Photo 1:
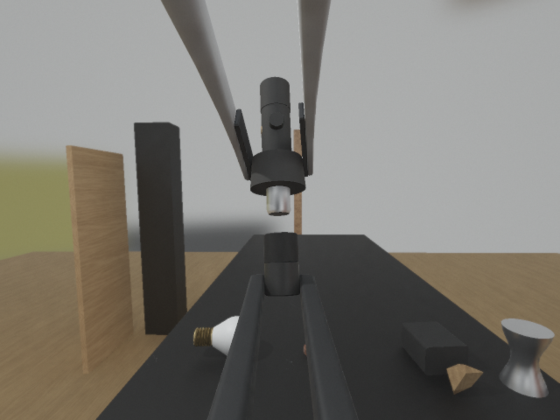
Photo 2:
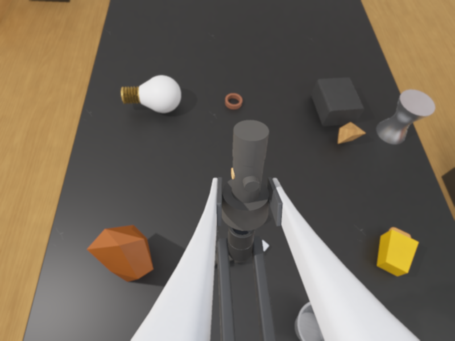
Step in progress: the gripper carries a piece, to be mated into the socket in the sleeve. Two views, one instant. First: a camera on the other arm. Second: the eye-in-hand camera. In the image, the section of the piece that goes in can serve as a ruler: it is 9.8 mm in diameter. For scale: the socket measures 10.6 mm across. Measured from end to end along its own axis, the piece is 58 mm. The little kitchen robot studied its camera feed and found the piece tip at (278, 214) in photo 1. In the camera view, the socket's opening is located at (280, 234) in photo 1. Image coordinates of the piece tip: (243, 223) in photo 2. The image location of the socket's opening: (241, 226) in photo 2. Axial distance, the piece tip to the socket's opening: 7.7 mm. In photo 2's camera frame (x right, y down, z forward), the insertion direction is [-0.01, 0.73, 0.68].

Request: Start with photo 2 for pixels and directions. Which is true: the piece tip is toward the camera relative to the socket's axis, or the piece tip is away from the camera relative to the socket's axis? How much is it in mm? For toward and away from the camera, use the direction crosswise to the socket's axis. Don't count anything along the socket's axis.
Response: Toward, 4.1 mm
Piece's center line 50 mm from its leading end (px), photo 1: (275, 102)
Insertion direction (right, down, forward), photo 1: [0.03, 0.98, -0.21]
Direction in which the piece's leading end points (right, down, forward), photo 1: [0.03, 0.98, -0.21]
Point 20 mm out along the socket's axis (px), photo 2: (244, 201)
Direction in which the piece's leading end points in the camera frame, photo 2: [-0.01, 0.73, 0.68]
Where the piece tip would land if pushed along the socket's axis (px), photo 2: (242, 232)
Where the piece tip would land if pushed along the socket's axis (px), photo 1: (279, 232)

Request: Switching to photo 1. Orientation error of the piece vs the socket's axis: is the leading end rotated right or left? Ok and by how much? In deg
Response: 0.0 deg
